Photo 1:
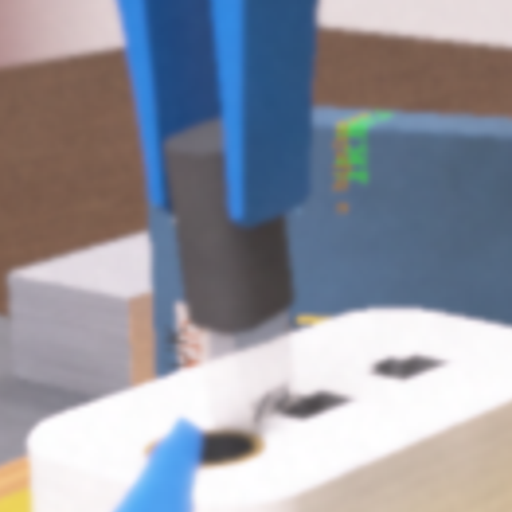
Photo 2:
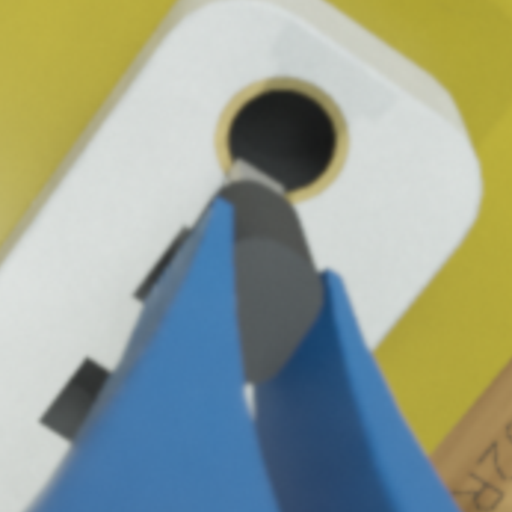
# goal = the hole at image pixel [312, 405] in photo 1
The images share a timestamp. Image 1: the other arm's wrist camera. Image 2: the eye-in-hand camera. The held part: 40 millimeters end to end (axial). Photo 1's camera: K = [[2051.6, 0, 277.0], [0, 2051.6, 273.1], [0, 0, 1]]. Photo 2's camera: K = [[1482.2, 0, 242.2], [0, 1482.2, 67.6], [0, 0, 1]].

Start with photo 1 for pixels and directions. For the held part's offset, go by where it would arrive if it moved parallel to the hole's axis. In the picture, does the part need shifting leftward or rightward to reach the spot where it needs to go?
It needs shifting rightward.
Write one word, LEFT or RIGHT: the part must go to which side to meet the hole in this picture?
RIGHT
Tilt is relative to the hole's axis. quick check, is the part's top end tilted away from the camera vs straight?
no
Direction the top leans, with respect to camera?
Toward the camera.
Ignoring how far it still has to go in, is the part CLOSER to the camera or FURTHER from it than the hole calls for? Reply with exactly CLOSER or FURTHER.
CLOSER
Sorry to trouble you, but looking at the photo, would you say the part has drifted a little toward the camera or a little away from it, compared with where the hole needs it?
toward
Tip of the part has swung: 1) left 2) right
2
